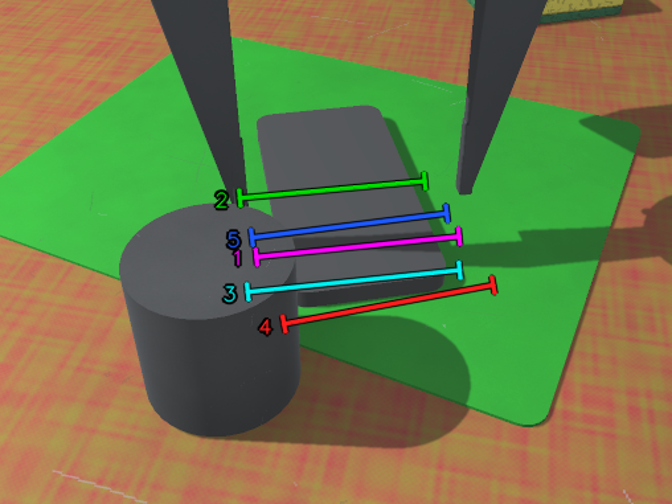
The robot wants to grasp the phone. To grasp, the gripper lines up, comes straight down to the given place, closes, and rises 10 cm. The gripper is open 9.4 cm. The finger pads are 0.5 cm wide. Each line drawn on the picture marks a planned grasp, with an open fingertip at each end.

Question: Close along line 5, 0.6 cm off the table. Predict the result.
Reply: It's held firmly, and lifts cleanly.
